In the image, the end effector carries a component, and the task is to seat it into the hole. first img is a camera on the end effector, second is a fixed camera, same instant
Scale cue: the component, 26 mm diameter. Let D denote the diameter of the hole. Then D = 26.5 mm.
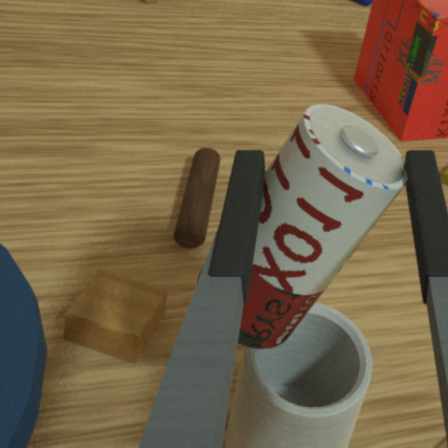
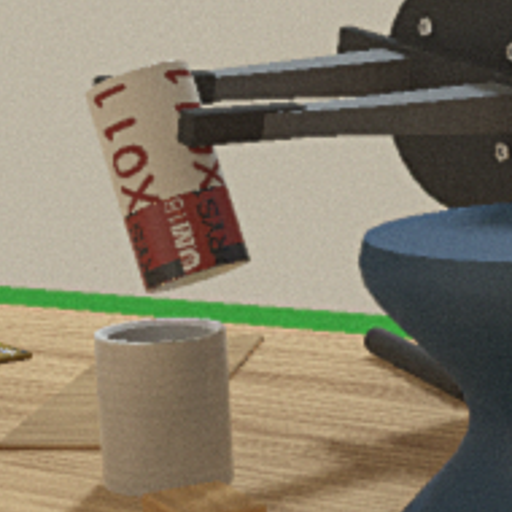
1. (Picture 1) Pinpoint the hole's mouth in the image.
(309, 352)

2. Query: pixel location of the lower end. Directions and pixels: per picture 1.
(246, 300)

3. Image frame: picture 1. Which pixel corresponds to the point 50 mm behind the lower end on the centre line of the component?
(357, 143)

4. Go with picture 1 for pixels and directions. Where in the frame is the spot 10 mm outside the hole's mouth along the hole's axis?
(316, 325)

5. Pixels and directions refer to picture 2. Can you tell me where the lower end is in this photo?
(198, 277)

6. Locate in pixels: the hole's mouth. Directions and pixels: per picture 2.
(159, 330)

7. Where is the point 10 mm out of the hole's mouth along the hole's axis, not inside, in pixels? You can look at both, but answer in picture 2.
(157, 289)

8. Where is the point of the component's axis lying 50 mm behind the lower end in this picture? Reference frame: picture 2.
(136, 78)

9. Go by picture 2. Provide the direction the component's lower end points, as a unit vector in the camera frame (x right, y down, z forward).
[0.29, 0.93, -0.21]

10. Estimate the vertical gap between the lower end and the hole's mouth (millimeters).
14.6 mm

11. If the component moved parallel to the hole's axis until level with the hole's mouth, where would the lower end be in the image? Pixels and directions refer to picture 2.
(202, 339)

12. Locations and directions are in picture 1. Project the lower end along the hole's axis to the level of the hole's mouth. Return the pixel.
(238, 342)

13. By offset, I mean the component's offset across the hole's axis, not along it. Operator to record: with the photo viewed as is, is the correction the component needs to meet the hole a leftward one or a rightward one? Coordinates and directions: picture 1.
Rightward

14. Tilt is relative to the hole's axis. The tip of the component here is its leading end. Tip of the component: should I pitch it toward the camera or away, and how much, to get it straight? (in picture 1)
Away, 6°

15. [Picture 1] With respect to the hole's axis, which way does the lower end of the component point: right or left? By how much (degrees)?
Left, 19°
